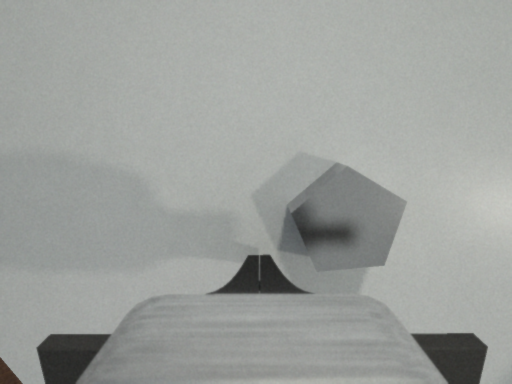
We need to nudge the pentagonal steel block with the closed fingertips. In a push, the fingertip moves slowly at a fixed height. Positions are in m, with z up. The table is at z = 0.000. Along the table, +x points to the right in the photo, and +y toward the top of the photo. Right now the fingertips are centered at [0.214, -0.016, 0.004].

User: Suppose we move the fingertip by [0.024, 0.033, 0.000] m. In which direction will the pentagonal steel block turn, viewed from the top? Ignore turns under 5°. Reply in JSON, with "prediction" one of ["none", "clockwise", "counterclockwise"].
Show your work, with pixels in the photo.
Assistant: The push goes from [259, 261] to [307, 201].
In the photo, it goes mostly up.
The center of mass is at [343, 219].
The push's line passes left of the center of mass.
Pushing up, left of the center of mass, turns it clockwise.
Answer: {"prediction": "clockwise"}

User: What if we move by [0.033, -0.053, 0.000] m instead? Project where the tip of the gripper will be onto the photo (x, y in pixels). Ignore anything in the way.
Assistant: [314, 344]

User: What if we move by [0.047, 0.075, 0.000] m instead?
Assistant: [359, 115]

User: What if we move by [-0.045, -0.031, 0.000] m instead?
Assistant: [179, 311]
